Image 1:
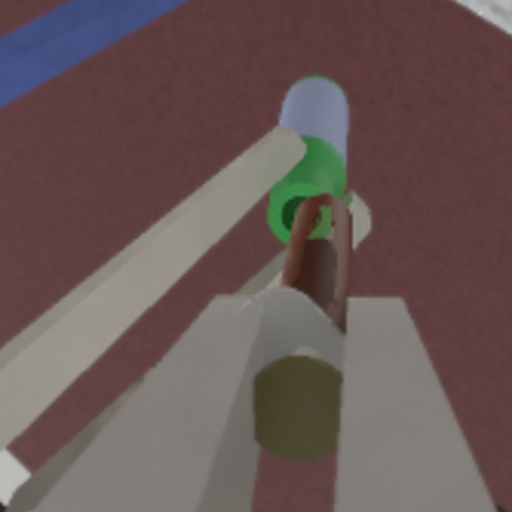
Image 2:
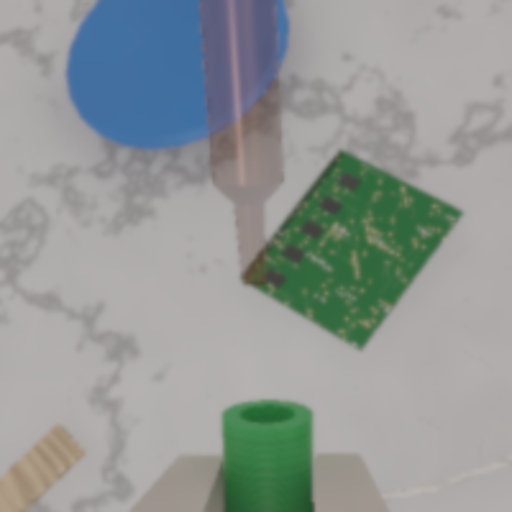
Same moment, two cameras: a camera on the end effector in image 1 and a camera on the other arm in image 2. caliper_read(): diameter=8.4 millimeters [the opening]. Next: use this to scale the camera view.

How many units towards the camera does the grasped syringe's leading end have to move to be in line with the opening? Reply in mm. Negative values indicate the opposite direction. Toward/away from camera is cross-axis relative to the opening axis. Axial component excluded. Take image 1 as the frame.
-8.6
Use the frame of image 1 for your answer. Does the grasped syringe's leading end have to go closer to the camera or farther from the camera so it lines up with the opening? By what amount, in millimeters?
8.6 mm farther
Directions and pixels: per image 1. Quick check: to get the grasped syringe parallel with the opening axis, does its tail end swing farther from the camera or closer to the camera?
farther
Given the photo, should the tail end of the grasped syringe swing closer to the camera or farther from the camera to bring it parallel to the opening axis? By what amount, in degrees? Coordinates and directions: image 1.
1.9° farther
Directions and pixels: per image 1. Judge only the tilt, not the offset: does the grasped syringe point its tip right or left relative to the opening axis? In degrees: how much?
0.9° right
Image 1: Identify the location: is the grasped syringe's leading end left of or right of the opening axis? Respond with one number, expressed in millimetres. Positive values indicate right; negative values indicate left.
+4.6
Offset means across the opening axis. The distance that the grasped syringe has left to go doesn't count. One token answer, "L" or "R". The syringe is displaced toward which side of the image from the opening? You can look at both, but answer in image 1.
R
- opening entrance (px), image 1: (301, 215)
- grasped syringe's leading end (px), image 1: (326, 202)
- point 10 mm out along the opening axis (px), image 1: (299, 230)
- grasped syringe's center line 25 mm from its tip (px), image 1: (321, 238)
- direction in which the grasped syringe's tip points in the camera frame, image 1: [0.01, -0.33, 0.95]
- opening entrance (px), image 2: (267, 413)
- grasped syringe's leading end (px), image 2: (254, 283)
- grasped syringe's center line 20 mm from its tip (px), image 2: (246, 145)
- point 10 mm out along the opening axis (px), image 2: (265, 348)
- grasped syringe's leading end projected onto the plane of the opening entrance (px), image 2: (257, 394)
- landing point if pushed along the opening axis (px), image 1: (327, 177)
